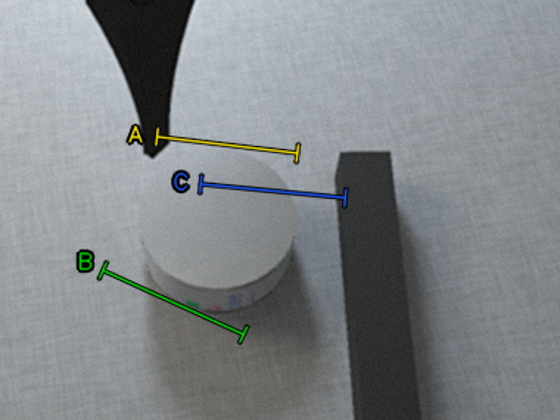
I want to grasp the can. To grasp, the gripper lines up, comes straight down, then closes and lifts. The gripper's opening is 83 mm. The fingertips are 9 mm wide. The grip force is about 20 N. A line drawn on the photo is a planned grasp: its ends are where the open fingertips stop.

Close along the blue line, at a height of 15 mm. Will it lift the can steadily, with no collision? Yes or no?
No
